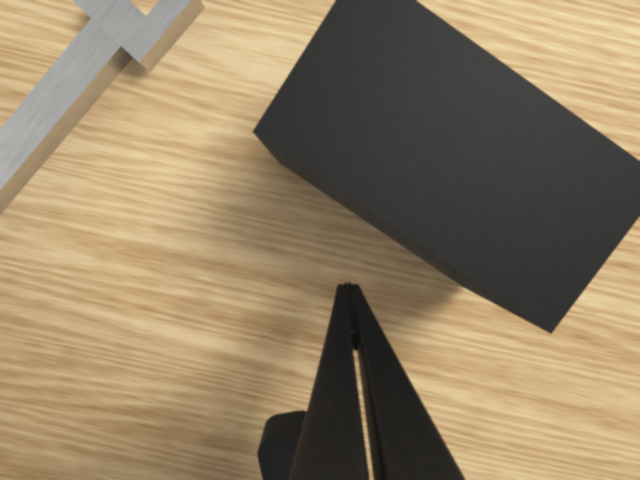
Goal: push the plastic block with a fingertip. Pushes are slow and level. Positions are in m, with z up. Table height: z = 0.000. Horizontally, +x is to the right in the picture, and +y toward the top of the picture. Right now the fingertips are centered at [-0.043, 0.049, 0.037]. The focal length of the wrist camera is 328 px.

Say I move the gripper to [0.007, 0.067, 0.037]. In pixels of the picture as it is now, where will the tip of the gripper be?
[475, 245]

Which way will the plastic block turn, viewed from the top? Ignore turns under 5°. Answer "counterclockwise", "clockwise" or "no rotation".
counterclockwise
